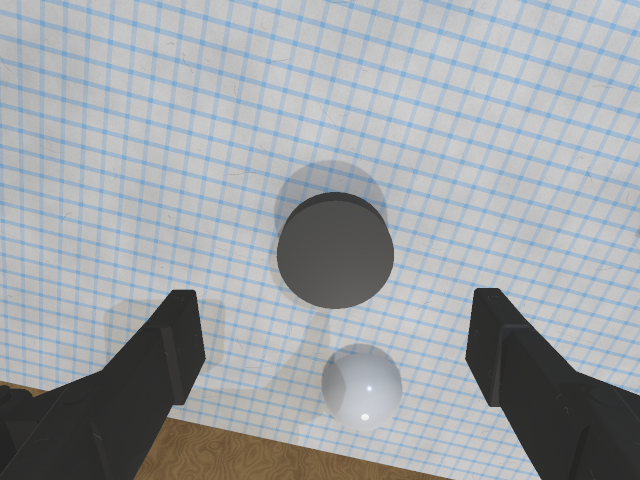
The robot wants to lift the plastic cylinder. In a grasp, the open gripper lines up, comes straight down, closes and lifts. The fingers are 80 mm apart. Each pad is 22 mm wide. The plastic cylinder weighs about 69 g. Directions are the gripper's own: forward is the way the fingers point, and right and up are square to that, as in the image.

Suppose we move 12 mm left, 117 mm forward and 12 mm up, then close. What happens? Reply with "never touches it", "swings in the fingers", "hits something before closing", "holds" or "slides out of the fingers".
slides out of the fingers

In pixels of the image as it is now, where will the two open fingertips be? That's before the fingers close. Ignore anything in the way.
(242, 194) and (382, 192)
